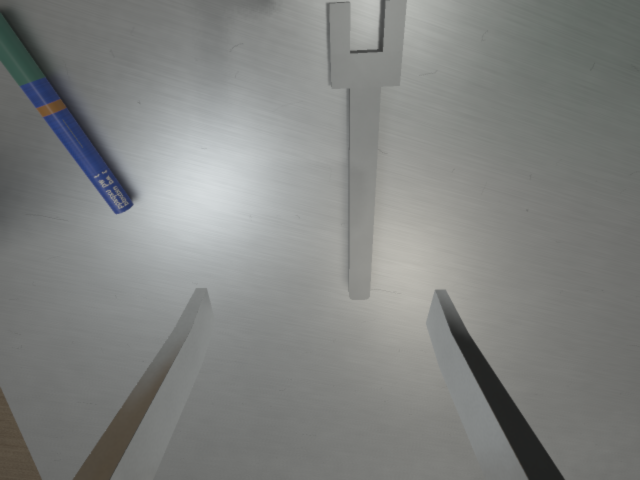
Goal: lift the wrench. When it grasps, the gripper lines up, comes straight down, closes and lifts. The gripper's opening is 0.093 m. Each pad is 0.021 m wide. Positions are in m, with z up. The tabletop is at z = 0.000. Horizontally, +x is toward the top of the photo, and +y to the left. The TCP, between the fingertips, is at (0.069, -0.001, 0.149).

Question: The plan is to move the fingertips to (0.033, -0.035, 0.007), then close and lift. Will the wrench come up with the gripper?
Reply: Yes.

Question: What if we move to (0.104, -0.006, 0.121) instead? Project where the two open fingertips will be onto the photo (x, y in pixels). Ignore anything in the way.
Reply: (222, 201) and (440, 202)

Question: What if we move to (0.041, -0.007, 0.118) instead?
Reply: (244, 299) and (416, 300)

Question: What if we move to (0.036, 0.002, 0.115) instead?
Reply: (232, 301) and (399, 302)

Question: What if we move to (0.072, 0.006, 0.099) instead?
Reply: (219, 232) and (393, 233)
